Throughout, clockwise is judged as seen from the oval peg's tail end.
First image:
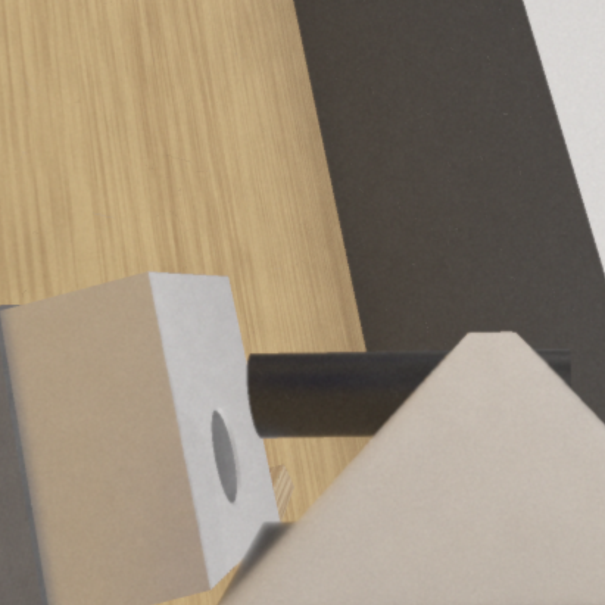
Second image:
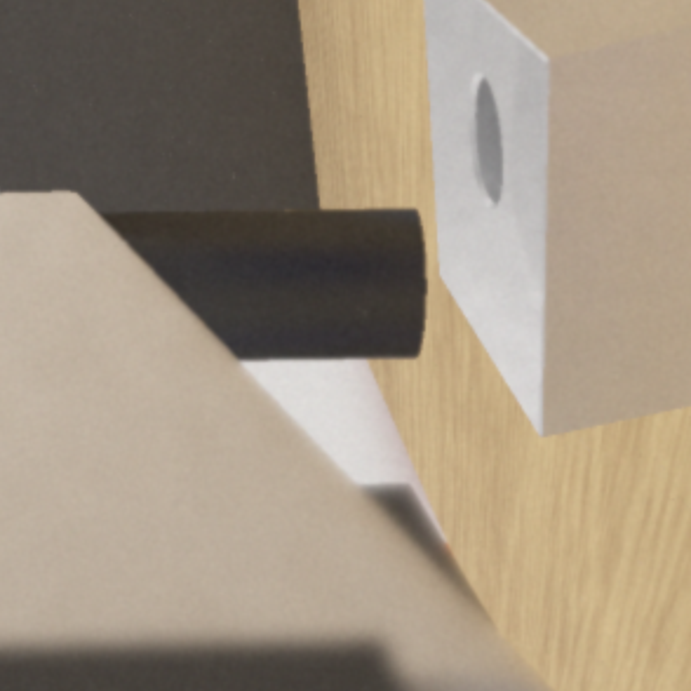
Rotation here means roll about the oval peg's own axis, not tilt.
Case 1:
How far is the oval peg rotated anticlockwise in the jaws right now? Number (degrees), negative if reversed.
8

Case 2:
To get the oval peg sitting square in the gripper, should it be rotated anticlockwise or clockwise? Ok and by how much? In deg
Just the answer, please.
Clockwise, 8°
